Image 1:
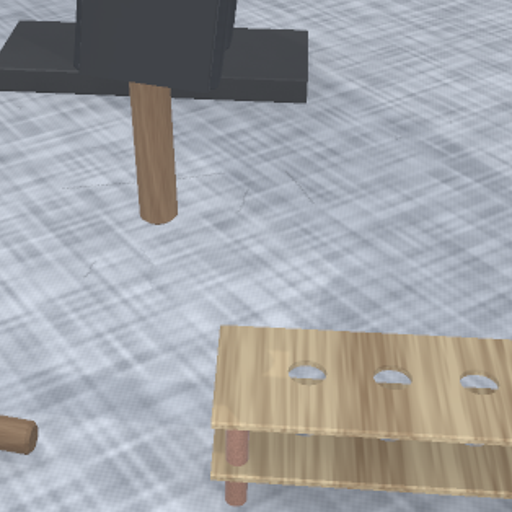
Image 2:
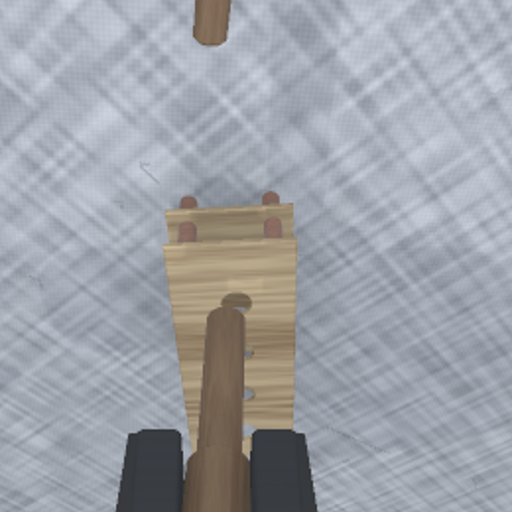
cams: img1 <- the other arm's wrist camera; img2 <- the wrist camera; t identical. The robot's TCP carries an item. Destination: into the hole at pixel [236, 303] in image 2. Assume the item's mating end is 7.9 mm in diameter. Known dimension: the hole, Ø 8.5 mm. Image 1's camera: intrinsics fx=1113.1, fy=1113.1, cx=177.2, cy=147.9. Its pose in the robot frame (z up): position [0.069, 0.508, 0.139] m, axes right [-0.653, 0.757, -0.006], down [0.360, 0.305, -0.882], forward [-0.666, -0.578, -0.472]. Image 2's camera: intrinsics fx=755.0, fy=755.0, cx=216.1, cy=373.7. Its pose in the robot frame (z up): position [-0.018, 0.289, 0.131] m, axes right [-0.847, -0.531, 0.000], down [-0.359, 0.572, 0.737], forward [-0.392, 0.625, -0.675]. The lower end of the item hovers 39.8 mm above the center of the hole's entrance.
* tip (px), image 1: x=159, y=216
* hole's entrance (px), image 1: x=307, y=372
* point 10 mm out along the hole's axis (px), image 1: x=309, y=336
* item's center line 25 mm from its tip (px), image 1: x=151, y=109
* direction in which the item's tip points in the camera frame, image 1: [0.05, 0.86, 0.50]
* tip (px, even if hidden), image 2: x=226, y=318
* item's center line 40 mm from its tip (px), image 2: x=218, y=476
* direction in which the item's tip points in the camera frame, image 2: [0.04, -0.71, 0.70]
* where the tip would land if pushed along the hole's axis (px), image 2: x=224, y=204
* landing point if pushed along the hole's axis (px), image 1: x=161, y=369

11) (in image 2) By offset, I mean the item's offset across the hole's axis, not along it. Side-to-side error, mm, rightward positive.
-2.5 mm

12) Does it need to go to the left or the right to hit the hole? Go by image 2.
right

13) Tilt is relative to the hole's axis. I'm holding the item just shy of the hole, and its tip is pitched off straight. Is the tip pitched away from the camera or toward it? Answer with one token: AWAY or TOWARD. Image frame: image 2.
AWAY

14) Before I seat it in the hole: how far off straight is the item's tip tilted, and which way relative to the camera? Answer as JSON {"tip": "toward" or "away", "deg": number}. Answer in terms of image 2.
{"tip": "away", "deg": 2.4}

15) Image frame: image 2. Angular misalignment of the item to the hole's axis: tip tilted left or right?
right

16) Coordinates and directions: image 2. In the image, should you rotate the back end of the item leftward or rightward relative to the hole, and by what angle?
Rightward, 2.4°

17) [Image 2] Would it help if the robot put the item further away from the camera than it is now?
Yes

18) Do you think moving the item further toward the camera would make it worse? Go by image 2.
Yes
